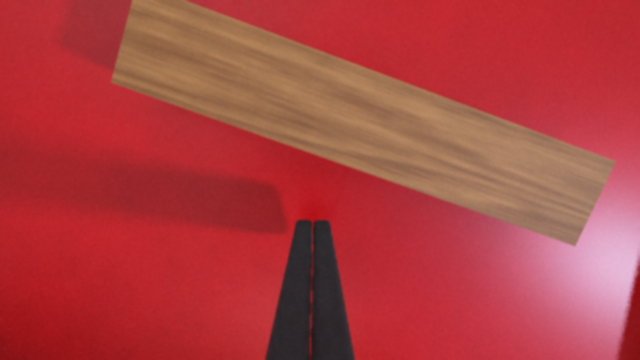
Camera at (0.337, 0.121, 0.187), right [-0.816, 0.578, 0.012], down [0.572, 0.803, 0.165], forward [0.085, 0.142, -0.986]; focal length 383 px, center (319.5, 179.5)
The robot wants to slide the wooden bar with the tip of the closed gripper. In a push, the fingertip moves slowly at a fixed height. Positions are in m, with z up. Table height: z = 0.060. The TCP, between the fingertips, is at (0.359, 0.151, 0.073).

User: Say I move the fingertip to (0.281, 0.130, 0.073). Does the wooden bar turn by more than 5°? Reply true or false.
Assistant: true

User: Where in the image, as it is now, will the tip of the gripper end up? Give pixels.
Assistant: (493, 23)
